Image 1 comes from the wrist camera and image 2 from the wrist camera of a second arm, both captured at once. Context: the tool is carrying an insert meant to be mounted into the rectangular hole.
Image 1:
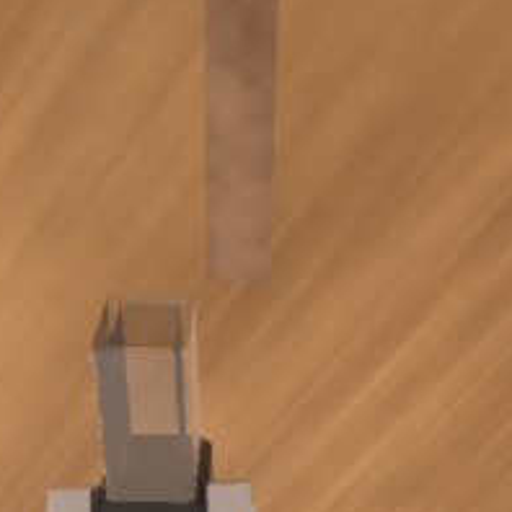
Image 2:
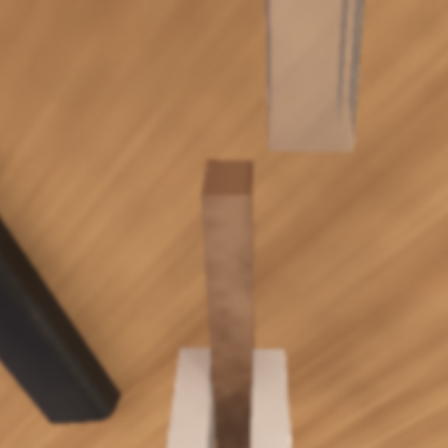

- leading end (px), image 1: x=239, y=262
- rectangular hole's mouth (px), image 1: x=145, y=320
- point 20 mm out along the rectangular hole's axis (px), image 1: x=134, y=157
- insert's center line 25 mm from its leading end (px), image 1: x=242, y=34
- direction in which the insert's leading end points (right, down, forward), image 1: [-0.01, 0.89, 0.45]
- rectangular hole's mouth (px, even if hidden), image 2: x=310, y=123
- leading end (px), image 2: x=228, y=176
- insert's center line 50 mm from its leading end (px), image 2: x=235, y=406
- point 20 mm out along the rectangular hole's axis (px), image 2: x=306, y=241
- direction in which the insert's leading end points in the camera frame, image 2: [0.06, -0.74, -0.67]
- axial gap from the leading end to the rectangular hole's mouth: 7.9 mm
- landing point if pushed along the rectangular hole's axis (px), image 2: x=225, y=125
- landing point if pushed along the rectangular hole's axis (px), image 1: x=240, y=324

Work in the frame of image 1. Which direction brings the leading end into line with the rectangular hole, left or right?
left

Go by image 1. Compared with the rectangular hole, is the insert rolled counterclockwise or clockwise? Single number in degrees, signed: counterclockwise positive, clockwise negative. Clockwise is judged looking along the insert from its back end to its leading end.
-1

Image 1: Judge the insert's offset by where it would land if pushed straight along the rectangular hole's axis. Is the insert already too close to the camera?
Yes

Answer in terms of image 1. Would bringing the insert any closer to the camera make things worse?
Yes
